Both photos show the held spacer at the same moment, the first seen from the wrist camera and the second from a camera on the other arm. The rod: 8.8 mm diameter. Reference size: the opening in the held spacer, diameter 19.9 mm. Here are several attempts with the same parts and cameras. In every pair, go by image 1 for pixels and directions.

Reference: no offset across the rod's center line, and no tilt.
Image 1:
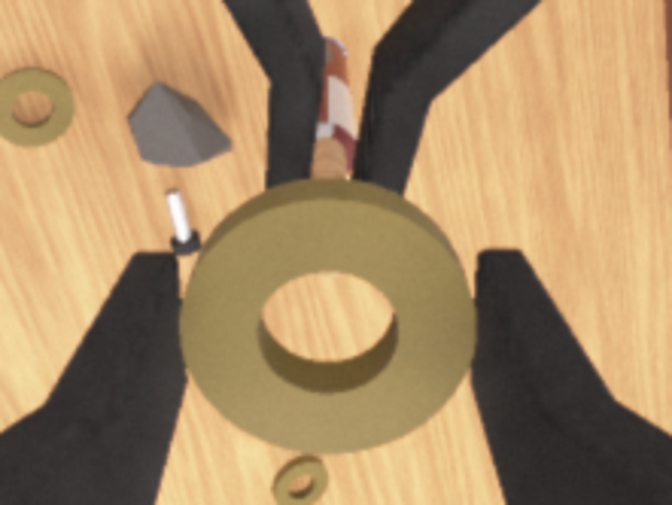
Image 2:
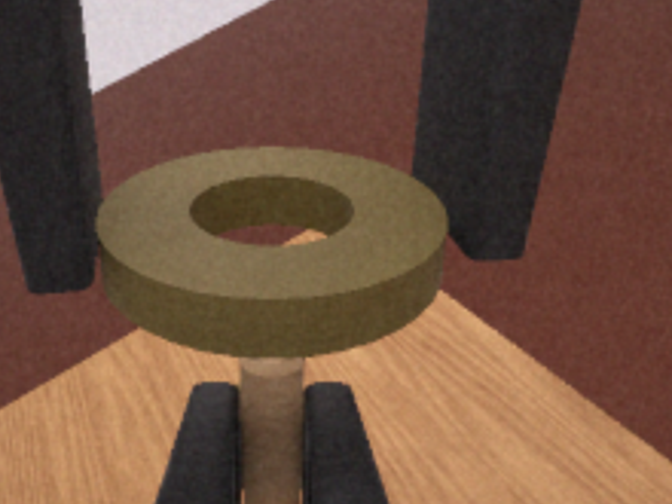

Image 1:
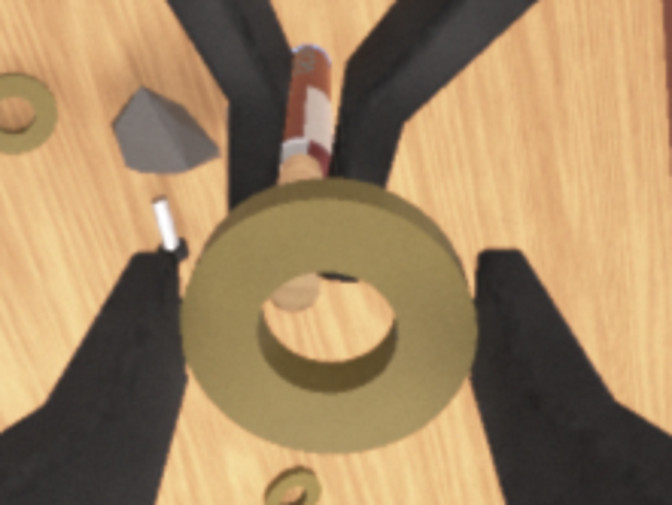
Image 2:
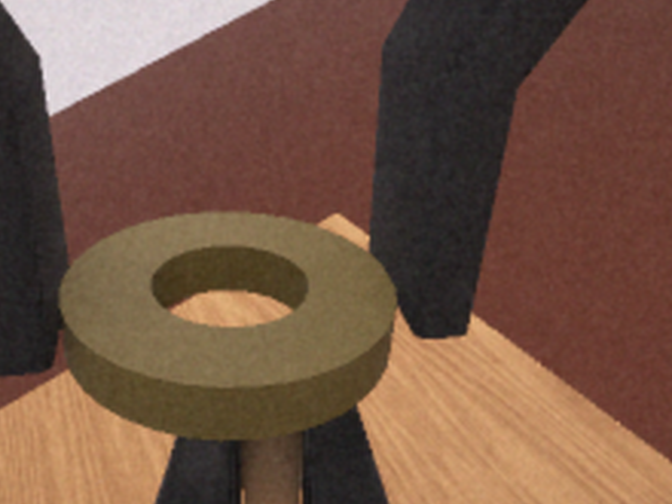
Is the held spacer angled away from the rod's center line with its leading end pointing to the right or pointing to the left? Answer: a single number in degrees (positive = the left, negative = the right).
-2

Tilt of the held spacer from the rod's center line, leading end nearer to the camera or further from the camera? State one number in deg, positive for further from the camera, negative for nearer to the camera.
0

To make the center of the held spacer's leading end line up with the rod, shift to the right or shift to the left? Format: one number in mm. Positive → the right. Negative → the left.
-6
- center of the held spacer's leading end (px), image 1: [328, 305]
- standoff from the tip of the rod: 3 mm
